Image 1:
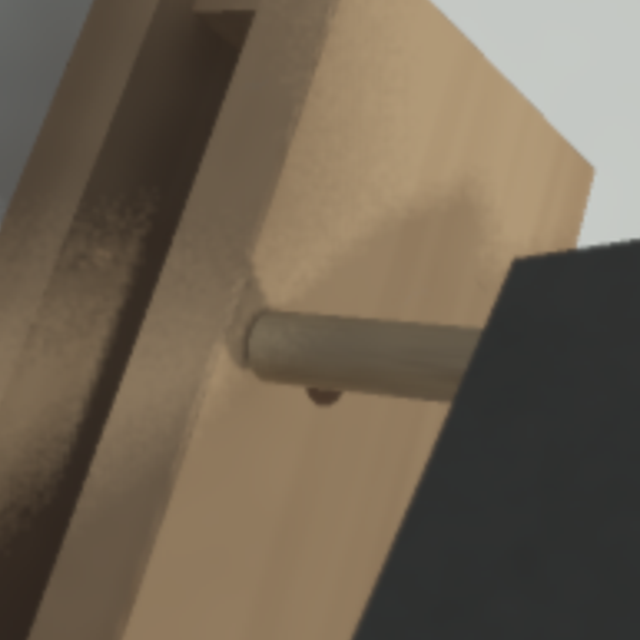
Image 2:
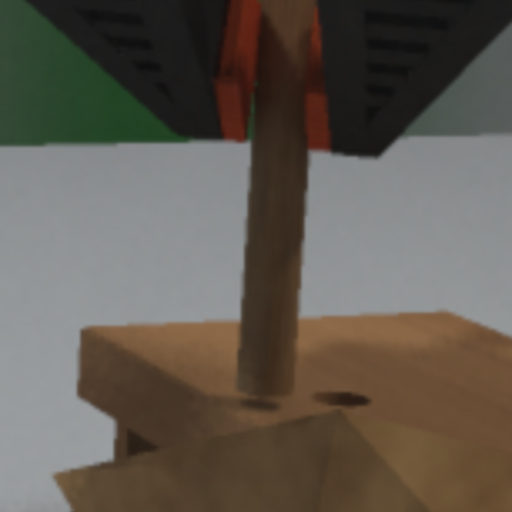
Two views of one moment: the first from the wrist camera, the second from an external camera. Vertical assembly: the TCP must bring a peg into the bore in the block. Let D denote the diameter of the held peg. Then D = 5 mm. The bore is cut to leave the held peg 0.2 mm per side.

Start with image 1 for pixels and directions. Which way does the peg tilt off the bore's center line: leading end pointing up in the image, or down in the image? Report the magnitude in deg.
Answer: 0°

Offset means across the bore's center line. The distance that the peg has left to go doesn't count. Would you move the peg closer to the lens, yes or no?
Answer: No
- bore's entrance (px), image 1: (327, 370)
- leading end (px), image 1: (272, 346)
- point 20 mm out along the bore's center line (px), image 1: (560, 395)
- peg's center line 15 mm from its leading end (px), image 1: (453, 364)
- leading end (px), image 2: (264, 390)
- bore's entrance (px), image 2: (340, 398)
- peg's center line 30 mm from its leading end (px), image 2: (286, 57)
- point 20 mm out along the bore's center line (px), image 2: (356, 182)
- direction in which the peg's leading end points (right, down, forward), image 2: [-0.02, 0.98, 0.19]
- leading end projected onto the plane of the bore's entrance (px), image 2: (263, 406)
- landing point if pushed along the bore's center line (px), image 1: (256, 345)
